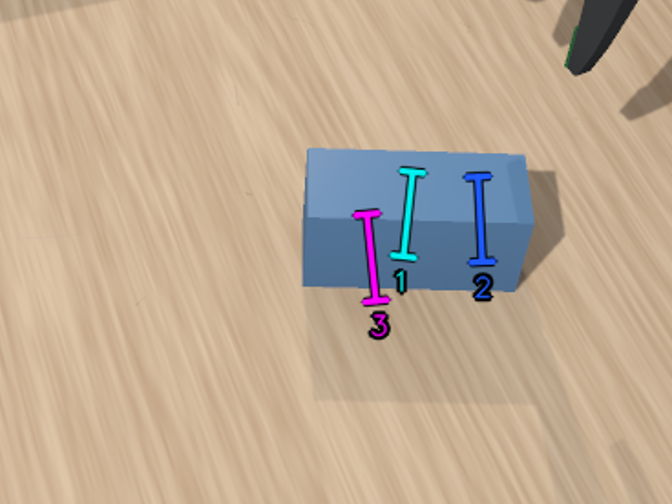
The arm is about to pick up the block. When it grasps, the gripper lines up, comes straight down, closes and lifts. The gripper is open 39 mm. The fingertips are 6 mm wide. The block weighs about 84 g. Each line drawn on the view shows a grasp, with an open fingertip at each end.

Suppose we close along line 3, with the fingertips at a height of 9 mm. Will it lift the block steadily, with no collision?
No.
